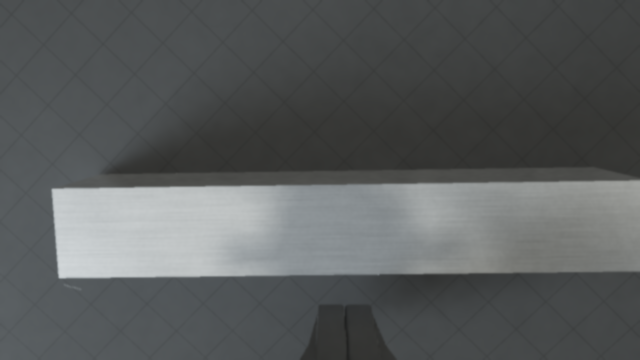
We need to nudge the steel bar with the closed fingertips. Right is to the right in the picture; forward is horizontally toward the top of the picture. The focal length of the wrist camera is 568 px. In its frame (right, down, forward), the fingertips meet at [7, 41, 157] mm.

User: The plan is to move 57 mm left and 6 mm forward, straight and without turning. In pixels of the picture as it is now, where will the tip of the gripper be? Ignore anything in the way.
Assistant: [139, 304]

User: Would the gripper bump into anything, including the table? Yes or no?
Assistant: No

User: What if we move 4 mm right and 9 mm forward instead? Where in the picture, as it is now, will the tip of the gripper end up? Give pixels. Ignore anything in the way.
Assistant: [359, 296]

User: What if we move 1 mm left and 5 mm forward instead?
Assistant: [342, 309]
